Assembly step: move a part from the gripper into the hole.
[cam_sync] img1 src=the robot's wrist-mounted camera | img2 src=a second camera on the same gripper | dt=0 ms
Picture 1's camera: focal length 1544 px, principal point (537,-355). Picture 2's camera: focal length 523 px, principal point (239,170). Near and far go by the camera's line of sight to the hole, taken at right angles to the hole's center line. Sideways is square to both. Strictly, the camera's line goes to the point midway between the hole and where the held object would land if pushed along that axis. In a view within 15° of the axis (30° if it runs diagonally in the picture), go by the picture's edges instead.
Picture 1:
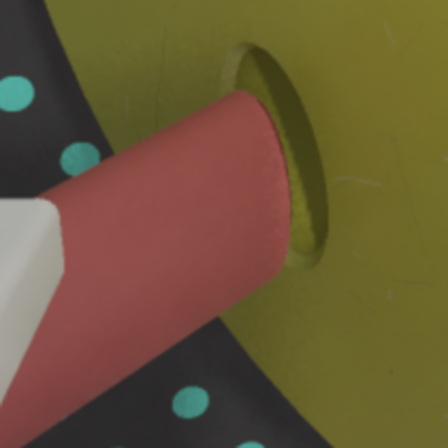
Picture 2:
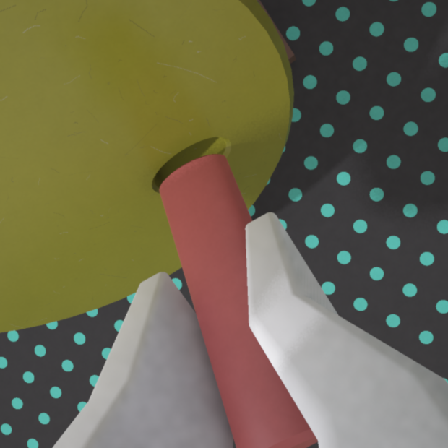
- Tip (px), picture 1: (262,179)
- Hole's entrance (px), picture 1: (272,157)
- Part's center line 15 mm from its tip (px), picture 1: (91,282)
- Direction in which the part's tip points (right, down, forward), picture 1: [0.62, -0.20, 0.76]
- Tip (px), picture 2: (191,171)
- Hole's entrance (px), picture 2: (191,166)
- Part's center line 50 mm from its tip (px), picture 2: (282,426)
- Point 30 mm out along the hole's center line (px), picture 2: (248,290)
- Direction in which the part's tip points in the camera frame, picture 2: [-0.32, -0.75, 0.58]
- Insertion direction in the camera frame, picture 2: [-0.38, -0.73, 0.57]
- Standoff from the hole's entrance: 2.3 mm
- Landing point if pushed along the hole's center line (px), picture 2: (187,163)
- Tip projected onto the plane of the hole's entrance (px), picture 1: (286,164)
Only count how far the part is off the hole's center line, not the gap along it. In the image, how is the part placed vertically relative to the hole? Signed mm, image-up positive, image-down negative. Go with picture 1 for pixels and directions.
-1.0 mm
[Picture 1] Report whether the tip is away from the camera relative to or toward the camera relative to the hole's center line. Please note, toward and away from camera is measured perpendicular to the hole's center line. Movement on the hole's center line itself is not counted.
Toward
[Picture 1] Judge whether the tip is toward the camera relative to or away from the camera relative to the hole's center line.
Toward
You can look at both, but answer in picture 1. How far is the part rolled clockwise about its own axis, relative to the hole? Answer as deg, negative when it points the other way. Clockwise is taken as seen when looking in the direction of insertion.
+4
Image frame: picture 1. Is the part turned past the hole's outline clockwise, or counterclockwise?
clockwise
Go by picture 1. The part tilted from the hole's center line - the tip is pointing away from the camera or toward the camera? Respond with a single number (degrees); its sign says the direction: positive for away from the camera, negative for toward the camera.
+4
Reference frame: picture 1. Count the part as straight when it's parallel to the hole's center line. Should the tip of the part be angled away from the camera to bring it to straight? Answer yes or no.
no
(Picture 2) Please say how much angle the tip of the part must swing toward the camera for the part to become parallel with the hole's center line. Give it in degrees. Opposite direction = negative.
+1
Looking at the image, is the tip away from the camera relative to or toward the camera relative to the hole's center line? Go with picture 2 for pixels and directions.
Toward
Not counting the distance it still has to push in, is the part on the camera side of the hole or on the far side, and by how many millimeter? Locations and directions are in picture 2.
On the camera side, 1.5 mm.
